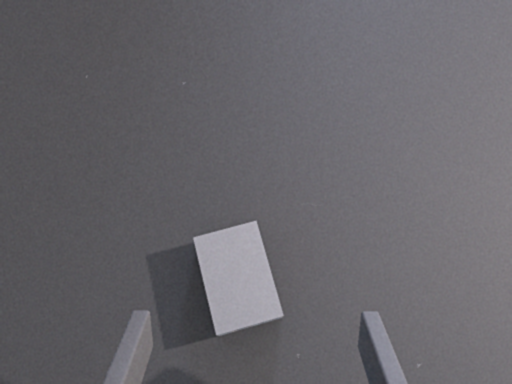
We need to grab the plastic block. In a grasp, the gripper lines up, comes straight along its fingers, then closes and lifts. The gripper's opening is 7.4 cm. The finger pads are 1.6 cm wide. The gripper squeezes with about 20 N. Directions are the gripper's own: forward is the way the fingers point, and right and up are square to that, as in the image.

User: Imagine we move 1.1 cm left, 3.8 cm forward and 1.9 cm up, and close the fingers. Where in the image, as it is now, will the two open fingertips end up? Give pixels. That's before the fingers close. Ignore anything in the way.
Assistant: (141, 233) and (317, 234)

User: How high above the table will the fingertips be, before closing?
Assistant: 2.9 cm

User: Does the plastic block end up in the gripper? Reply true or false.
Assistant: false

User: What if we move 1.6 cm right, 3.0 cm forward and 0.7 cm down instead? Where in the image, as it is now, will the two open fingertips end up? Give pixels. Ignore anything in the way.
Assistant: (206, 297) and (380, 297)
